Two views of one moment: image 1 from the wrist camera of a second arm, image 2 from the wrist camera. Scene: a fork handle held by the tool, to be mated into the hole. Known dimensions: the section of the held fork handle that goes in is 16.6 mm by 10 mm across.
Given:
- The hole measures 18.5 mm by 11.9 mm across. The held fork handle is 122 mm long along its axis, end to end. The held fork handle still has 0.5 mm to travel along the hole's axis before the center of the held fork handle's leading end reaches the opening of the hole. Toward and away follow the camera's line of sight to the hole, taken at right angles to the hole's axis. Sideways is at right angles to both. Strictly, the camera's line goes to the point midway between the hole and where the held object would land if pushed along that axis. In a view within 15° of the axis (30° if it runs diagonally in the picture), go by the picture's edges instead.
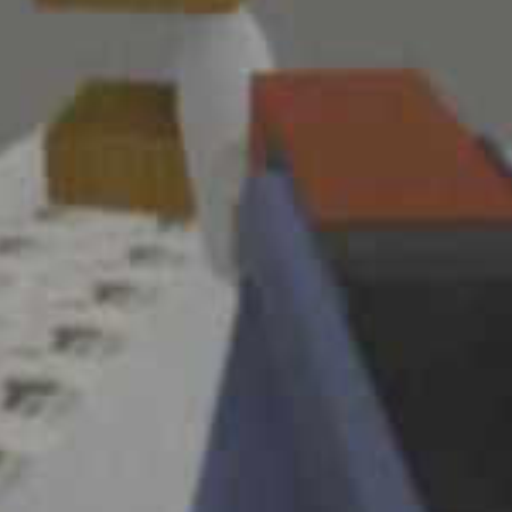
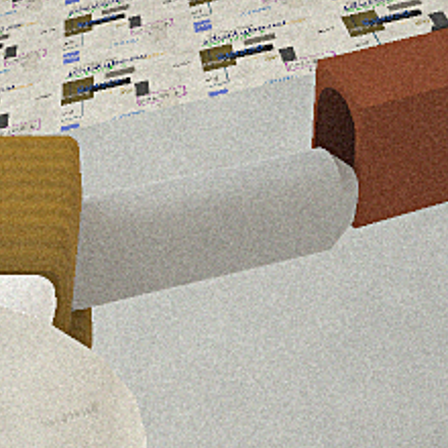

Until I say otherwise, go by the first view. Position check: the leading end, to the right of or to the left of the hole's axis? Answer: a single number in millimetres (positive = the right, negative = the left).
-7.0

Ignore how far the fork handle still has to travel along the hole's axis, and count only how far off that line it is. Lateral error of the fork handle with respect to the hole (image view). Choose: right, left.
Left

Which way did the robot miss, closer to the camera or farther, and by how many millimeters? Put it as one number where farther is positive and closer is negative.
+2.8 mm

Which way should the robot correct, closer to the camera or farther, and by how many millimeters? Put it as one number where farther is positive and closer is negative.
-2.8 mm

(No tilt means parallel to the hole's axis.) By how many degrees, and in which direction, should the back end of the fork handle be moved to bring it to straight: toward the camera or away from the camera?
4°, away from the camera

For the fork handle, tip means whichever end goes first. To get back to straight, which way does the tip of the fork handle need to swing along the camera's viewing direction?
Toward the camera

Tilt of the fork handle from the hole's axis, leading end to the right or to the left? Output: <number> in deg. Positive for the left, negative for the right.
1

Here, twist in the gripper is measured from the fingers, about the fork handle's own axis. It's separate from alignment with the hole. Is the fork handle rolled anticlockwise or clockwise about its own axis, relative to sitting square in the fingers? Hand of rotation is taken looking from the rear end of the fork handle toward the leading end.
Anticlockwise
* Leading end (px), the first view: (263, 233)
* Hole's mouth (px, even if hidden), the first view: (326, 181)
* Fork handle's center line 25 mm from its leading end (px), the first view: (234, 131)
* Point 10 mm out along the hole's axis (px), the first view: (309, 145)
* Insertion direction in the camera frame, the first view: [-0.06, 0.40, -0.91]
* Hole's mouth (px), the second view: (334, 146)
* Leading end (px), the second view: (346, 195)
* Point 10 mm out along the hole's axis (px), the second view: (272, 162)
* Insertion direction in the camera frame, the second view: [0.94, -0.27, 0.19]
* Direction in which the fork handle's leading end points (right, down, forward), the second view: [0.95, -0.22, 0.23]
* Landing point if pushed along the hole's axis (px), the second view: (349, 194)
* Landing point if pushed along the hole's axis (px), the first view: (263, 235)

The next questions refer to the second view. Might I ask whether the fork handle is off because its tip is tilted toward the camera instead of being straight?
No

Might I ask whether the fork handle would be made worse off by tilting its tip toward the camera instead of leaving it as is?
No
